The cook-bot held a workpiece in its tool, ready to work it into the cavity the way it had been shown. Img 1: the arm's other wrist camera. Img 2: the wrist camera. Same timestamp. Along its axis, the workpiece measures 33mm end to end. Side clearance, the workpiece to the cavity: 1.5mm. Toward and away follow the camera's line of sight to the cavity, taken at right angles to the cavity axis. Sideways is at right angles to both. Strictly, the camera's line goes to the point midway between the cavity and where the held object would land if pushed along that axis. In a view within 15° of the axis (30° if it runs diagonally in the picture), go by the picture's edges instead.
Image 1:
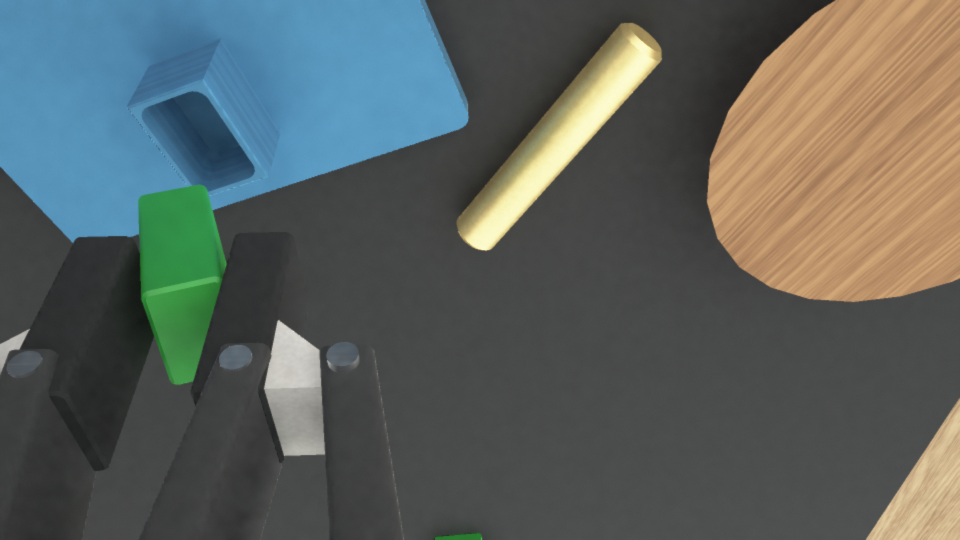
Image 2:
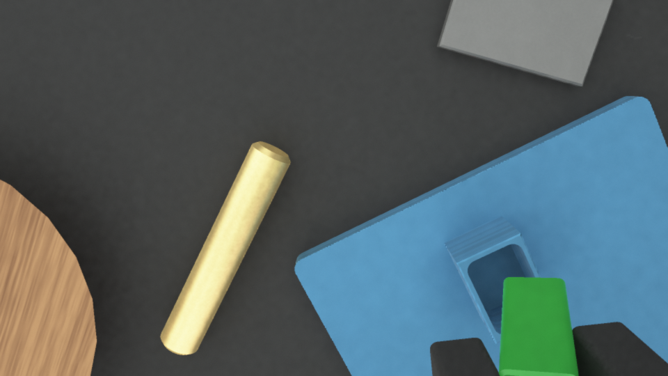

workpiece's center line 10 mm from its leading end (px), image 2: (536, 343)
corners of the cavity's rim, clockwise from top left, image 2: (463, 265), (518, 240), (552, 314), (498, 338)
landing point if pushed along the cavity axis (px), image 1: (210, 160)
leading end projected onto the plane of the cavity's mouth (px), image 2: (502, 275)
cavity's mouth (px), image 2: (508, 290)

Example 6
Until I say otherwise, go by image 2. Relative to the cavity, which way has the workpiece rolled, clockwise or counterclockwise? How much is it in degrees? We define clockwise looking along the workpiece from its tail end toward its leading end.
20 degrees clockwise
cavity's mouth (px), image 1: (199, 144)

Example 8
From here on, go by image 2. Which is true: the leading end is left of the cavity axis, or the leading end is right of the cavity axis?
left

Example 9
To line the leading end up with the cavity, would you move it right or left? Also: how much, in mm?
1.9 mm right
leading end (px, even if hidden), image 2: (535, 316)
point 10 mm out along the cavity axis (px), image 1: (189, 171)
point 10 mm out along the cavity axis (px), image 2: (520, 306)

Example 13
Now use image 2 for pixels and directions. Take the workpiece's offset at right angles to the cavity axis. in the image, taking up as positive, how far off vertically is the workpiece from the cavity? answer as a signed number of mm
+4.1 mm
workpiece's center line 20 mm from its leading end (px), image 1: (191, 291)
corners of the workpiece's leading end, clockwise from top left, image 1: (140, 196), (202, 185), (223, 265), (166, 278)

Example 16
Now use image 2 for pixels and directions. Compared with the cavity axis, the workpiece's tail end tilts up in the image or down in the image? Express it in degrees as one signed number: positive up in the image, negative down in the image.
-9
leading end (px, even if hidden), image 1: (184, 232)

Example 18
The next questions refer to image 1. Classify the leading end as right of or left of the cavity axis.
right

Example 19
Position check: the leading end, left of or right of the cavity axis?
right

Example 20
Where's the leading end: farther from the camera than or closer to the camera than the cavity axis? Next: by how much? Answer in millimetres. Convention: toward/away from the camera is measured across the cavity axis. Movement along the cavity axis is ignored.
3.1 mm farther

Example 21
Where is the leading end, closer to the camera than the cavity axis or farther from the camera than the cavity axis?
farther
